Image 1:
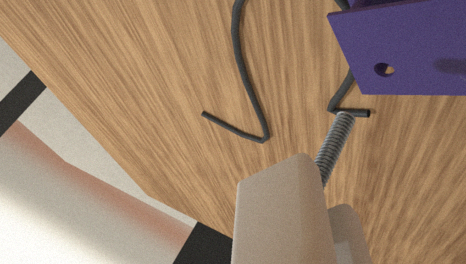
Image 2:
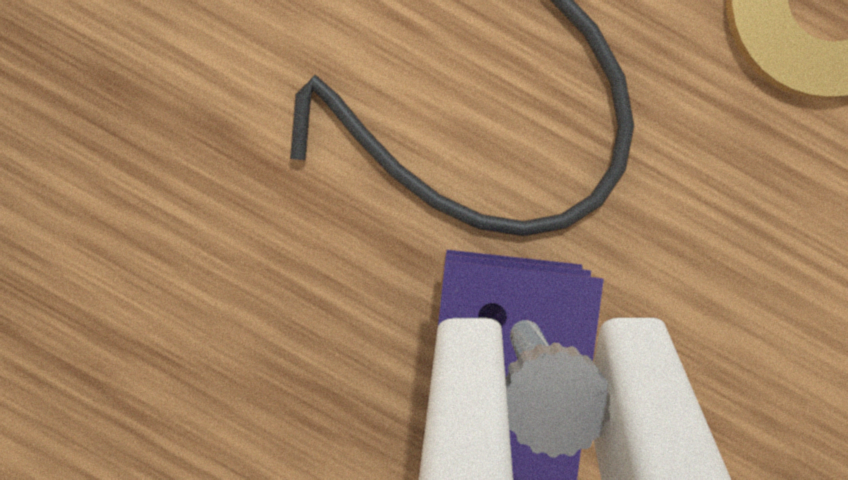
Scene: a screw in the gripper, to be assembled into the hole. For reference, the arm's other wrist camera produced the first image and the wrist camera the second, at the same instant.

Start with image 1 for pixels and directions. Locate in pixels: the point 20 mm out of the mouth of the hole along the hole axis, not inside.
(362, 116)
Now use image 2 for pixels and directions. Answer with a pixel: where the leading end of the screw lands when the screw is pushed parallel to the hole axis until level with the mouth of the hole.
(514, 310)
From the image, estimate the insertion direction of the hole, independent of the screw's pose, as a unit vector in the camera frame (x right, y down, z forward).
[0.04, -0.09, 1.00]
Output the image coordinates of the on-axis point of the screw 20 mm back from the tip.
(537, 362)
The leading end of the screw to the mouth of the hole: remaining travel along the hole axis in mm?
24 mm
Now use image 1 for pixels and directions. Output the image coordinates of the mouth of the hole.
(383, 70)
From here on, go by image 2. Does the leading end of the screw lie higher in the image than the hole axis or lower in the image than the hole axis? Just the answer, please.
Higher
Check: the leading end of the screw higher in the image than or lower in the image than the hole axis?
Higher
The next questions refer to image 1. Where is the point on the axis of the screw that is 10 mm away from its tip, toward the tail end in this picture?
(333, 143)
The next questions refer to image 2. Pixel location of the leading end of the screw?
(525, 334)
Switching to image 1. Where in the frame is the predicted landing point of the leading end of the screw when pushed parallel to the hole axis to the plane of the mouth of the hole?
(373, 59)
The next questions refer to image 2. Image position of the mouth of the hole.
(492, 317)
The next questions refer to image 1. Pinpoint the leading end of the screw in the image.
(346, 117)
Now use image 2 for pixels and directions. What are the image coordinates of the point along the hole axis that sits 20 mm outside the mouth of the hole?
(497, 337)
